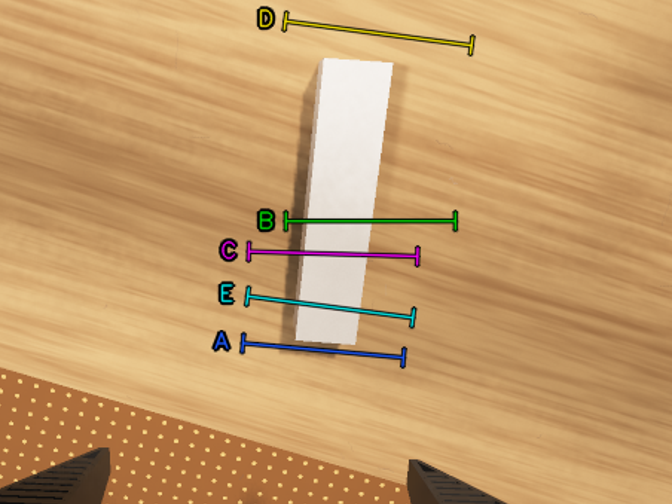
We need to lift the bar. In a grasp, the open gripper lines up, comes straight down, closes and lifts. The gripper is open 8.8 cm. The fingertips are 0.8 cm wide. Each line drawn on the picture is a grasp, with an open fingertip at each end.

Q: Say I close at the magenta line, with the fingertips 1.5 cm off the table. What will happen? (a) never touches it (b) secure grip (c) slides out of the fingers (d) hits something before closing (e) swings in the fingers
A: b
